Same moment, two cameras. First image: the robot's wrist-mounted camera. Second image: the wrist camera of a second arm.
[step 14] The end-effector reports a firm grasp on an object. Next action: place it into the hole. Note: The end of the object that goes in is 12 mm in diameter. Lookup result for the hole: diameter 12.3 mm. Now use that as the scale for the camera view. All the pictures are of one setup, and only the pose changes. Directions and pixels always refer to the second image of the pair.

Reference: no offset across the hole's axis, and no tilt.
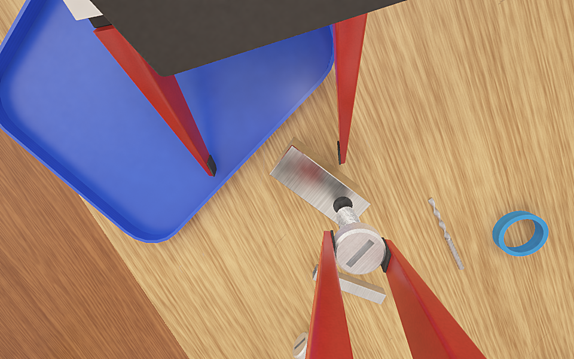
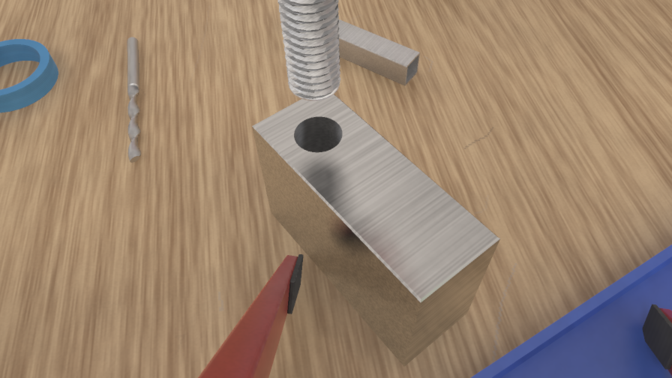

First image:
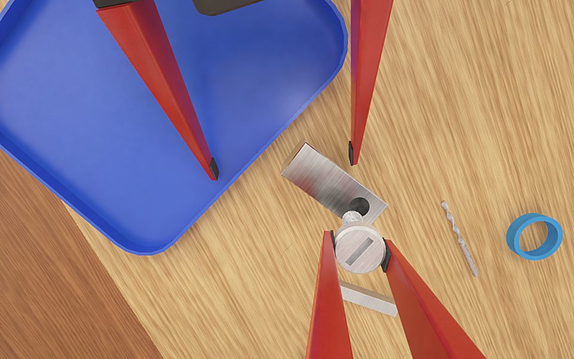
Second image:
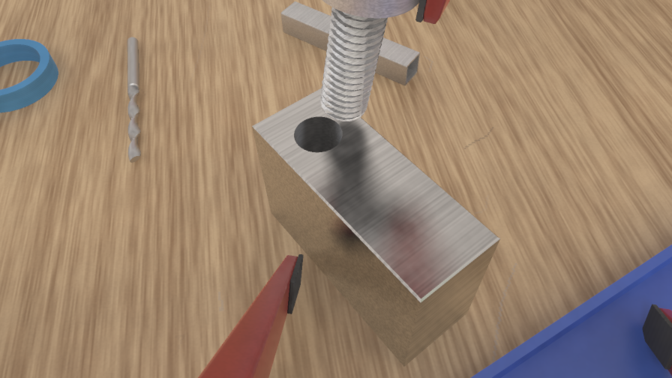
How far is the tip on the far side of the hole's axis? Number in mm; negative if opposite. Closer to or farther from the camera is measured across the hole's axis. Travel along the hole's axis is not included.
+4.4

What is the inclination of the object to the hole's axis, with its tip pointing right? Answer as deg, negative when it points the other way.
-8

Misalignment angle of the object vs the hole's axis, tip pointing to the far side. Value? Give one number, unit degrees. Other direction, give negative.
+3

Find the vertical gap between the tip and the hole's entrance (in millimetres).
5.5
